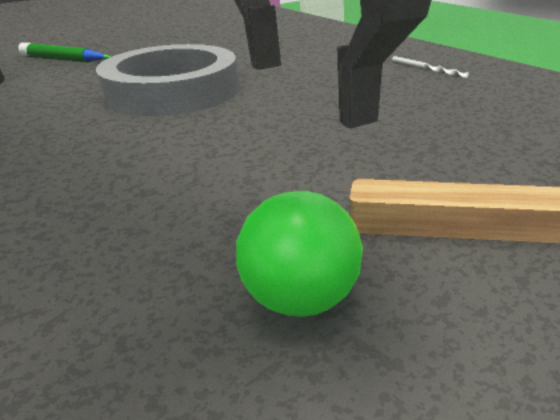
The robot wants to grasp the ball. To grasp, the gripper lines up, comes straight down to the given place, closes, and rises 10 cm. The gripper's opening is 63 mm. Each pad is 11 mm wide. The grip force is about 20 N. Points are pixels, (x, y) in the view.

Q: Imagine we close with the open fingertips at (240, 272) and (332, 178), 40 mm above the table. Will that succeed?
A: No
